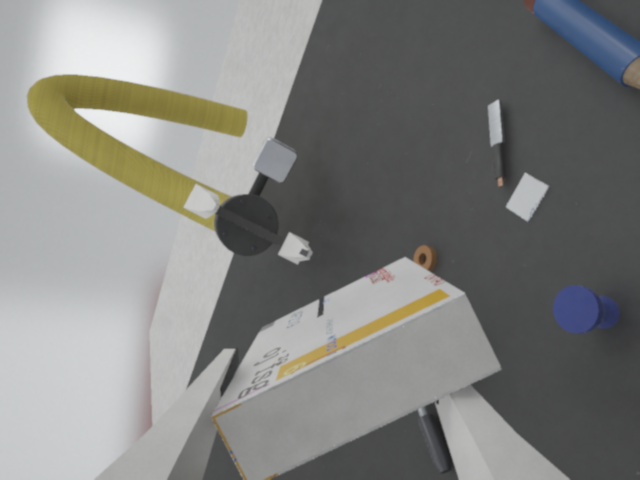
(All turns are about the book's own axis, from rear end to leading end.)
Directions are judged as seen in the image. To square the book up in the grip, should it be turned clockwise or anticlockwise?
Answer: clockwise
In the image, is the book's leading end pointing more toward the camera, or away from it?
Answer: away
